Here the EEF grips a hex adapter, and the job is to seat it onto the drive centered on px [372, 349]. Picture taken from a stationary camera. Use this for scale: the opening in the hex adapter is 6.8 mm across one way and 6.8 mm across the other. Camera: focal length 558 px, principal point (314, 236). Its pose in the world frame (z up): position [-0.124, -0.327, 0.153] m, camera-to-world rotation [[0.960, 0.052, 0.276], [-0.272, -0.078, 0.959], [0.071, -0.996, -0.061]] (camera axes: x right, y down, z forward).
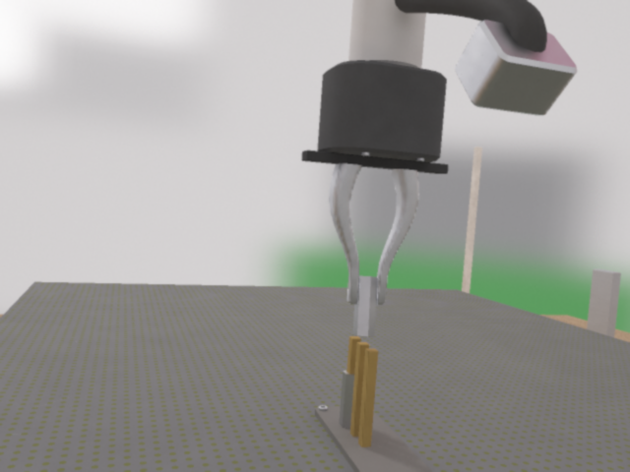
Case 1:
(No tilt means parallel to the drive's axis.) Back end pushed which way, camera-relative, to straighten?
Toward the camera.
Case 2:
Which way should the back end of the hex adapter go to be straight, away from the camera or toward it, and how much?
Toward the camera, 7 degrees.
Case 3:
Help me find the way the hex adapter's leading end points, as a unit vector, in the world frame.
[-0.02, -0.13, -0.99]
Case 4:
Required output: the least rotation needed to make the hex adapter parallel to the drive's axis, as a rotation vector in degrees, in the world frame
[7, -1, 0]
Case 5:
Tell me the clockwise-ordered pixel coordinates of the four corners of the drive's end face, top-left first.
(365, 348), (374, 348), (378, 351), (369, 351)
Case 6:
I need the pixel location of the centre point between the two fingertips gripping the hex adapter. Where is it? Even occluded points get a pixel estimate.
(366, 304)
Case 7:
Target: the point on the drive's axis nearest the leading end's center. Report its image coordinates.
(373, 335)
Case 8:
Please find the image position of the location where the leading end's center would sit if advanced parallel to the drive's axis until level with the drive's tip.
(362, 349)
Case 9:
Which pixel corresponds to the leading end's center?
(363, 335)
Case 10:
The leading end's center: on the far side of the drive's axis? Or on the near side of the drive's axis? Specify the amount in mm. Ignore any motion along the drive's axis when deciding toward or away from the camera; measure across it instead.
Hard to tell from this view: somewhere between 6.0 mm to the near side and 4.0 mm to the far side. A closer look or another angle would help.
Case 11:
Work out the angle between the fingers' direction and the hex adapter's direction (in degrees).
7
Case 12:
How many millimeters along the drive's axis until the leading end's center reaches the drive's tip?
8.8 mm
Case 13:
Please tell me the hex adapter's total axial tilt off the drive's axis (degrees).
7
